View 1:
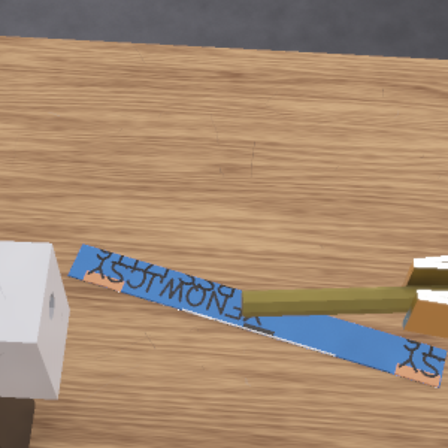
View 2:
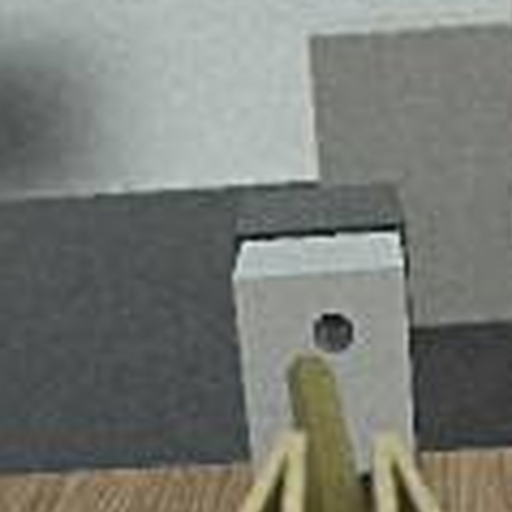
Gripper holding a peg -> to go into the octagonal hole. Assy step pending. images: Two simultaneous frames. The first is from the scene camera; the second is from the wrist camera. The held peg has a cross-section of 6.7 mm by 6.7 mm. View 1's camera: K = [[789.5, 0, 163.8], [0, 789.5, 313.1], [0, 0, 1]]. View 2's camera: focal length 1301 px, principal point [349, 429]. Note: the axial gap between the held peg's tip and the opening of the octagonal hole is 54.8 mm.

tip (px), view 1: [242, 304]
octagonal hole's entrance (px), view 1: [51, 306]
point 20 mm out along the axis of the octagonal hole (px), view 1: [119, 309]
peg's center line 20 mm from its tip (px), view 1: [315, 302]
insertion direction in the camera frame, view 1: [-1.00, -0.05, 0.05]
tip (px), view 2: [309, 377]
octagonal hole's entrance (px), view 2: [332, 333]
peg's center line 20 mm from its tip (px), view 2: [319, 428]
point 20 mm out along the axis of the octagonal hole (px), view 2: [332, 369]
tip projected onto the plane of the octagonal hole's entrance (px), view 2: [314, 275]
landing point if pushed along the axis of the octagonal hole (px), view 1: [44, 294]
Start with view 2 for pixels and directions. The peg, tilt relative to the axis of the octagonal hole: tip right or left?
left
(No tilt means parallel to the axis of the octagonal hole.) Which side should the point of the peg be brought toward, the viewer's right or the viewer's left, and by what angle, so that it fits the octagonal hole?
The viewer's right, 5°
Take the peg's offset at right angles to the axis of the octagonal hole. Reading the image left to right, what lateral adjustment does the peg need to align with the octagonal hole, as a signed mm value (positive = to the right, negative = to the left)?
+3.6 mm
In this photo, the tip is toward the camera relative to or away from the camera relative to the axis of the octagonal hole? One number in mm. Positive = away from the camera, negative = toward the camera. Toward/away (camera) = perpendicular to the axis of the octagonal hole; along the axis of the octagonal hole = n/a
-11.1
